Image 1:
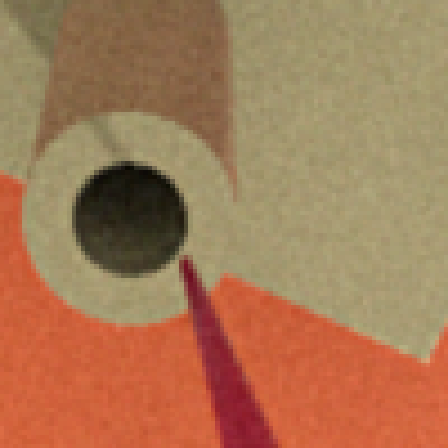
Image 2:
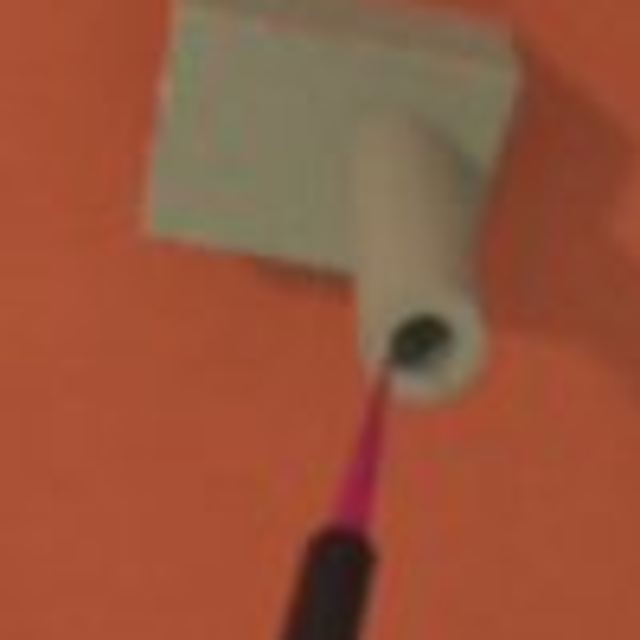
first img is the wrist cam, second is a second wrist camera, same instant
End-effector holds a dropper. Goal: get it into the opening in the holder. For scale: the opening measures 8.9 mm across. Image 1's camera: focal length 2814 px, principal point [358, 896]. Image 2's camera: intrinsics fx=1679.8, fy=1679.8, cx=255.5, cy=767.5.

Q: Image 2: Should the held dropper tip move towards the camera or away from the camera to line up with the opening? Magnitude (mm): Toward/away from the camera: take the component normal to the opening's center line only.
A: 1.8 mm away

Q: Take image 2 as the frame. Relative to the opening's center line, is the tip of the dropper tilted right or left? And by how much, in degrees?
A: 9° right

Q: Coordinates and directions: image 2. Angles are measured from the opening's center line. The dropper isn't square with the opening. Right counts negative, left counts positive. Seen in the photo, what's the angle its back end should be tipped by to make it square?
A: -9°

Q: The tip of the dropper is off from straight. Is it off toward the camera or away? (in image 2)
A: away

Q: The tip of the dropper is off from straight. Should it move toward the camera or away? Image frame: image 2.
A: toward

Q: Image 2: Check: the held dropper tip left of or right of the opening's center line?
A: Left

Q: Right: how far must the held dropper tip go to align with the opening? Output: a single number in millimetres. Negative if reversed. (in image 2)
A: 4.3
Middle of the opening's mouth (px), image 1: [130, 220]
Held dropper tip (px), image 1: [185, 263]
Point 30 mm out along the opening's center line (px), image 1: [118, 345]
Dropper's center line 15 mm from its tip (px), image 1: [214, 347]
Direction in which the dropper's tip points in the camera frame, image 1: [-0.19, -0.58, 0.79]
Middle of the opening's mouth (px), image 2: [422, 345]
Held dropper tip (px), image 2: [390, 355]
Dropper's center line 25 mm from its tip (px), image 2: [368, 445]
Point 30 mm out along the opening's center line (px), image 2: [441, 470]
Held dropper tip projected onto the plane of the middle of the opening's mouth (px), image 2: [388, 338]
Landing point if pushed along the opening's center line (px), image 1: [185, 246]
